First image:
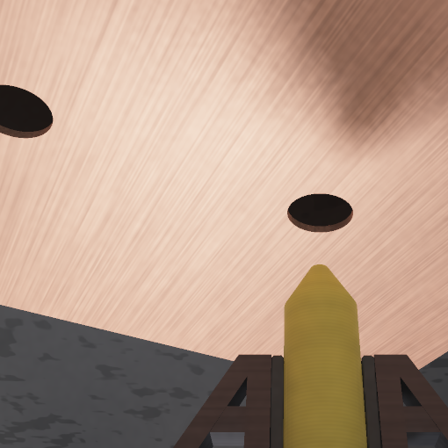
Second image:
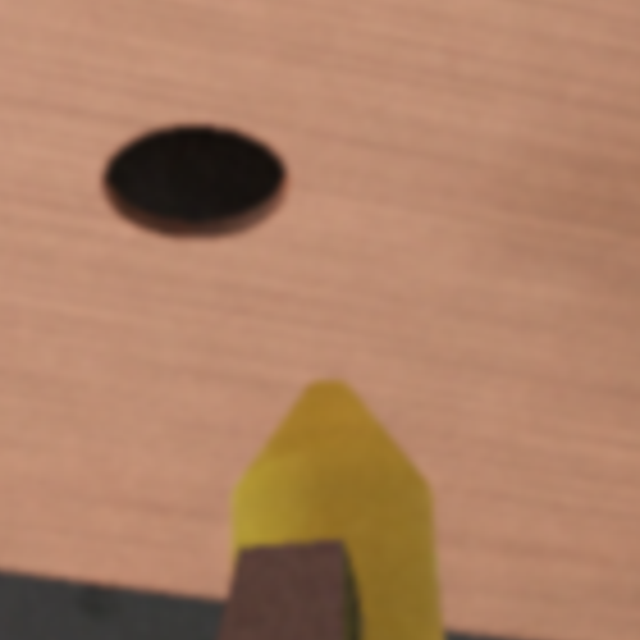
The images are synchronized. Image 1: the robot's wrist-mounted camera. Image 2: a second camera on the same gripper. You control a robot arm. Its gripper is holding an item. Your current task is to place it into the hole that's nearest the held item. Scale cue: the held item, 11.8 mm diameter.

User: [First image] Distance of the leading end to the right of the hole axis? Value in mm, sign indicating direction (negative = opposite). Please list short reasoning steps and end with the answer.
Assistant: Leading end at [319, 268], hole at [320, 213]
Gap along the axis ≈ 17.4 mm
Pushed straight in, it lands at [319, 187]
Its miss has a component of 0.9 px to the left
Scale that way ≈ 5.23 px/mm
Offset = 0.9 / 5.23 = 0.2 mm
So: -0.2

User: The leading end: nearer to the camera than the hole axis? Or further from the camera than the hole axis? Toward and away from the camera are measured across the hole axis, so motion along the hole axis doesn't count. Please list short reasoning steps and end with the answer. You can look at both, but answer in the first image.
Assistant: The first image: leading end at [319, 268], hole at [320, 213]
The second image: leading end at [328, 391], hole at [195, 184]
Let g be the gap along the axis, d the offset away from the first image's camera, and s the offset to the right in the first image
s ≈ -0.2 mm
In the first image it looks 9.2 mm out along the axis: 0.81 g + 0.58 d = 9.2
In the second image it looks 8.2 mm across the axis (right is positive): -0.97 d + 0.22 s = 8.2
Solving: g = 17.4 mm, d = -8.5 mm
So: nearer

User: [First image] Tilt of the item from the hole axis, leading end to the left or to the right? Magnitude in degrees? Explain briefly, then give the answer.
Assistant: Leading end at [319, 268]
20 mm back along its center line: [323, 388]
If it were straight, that would be at [319, 387]
The difference has a component of 3.5 px to the right
At about 6.74 px/mm, that's 3.5 / 6.74 = 0.5 mm
Its tail end leans asin(0.5 / 20) = 1° that way, so its leading end points to the left
So: 1° left

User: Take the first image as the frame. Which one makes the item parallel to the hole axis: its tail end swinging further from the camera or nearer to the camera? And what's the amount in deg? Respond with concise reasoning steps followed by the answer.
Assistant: If it were straight, the item would be seen about 59° from end-on
It's seen about 60° from end-on
Its tail end leans 60 - 59 = 1° further from the camera, so its leading end points nearer to the camera
So: 1° nearer
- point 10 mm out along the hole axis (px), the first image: [320, 257]
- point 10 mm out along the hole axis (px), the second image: [194, 307]
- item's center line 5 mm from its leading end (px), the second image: [330, 466]
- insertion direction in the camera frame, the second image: [-0.01, -0.71, 0.71]
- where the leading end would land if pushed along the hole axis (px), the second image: [317, 165]

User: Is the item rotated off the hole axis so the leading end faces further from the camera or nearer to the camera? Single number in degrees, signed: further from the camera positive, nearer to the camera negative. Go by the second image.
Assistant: -2

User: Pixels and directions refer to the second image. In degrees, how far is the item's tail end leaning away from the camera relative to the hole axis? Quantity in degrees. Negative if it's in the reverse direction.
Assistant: 2

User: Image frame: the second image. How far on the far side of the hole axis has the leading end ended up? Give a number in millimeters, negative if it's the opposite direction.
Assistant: -1.7

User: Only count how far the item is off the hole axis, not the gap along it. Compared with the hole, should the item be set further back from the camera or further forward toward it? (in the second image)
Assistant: Further back
